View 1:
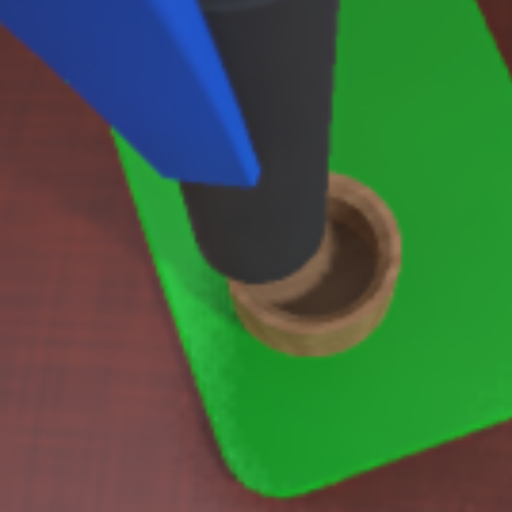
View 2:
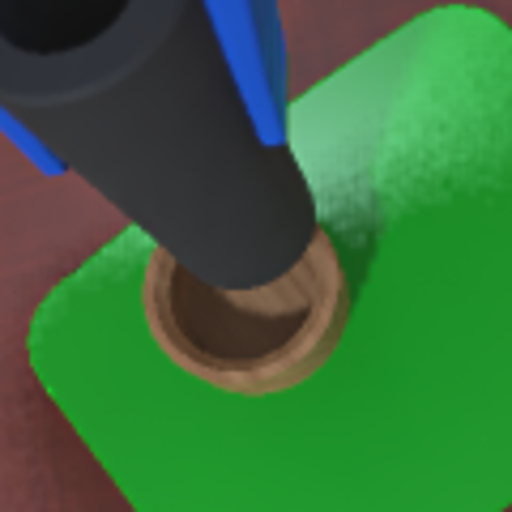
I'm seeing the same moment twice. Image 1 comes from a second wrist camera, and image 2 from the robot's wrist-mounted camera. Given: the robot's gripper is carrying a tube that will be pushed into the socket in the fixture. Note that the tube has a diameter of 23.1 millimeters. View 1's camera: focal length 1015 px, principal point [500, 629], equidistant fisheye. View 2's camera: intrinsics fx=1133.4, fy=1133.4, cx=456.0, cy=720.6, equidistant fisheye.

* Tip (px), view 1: [259, 223]
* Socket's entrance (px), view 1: [312, 249]
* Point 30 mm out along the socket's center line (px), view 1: [313, 179]
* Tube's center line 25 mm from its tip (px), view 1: [252, 161]
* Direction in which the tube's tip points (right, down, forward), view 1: [-0.18, -0.01, 0.98]
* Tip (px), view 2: [242, 219]
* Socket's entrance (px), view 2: [239, 285]
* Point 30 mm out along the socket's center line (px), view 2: [194, 240]
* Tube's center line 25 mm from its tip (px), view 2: [207, 173]
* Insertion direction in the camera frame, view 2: [0.01, -0.17, 0.99]
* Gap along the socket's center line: 3 mm
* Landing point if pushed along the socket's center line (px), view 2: [246, 225]
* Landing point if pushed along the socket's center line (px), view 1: [260, 230]

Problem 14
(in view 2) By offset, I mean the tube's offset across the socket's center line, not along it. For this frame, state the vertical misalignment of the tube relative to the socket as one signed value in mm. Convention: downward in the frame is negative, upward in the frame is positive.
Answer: +10 mm

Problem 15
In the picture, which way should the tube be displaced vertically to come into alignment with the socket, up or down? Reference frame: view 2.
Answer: Down

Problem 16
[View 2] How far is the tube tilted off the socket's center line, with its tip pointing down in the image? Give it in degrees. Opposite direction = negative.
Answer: 0

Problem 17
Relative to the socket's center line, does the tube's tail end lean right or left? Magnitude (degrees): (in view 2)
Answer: 0°

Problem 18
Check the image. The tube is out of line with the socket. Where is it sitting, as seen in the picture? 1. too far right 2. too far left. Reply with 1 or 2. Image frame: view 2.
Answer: 1

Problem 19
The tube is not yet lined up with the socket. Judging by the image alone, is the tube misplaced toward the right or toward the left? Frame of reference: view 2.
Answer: Toward the right
